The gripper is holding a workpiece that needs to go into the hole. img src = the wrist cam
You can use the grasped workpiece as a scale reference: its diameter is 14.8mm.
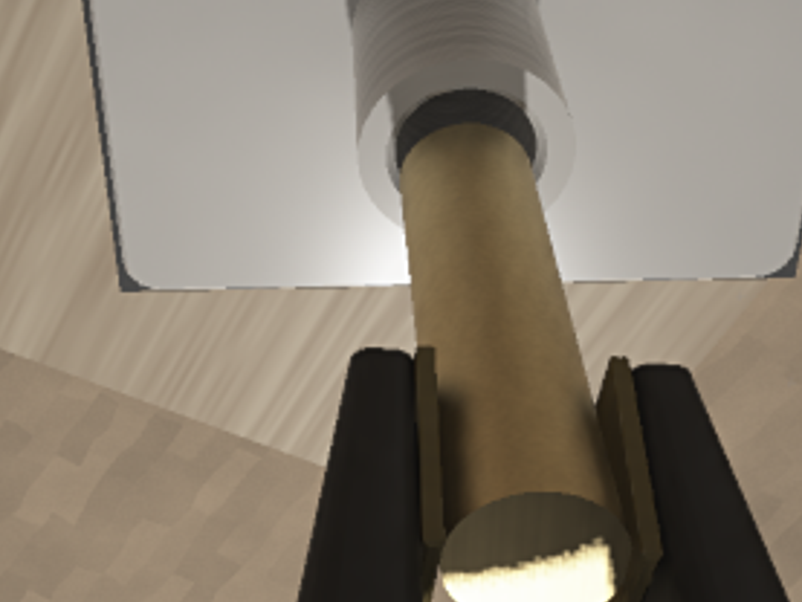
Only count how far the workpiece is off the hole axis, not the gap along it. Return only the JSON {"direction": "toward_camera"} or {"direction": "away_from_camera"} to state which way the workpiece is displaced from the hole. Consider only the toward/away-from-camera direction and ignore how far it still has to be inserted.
{"direction": "away_from_camera"}
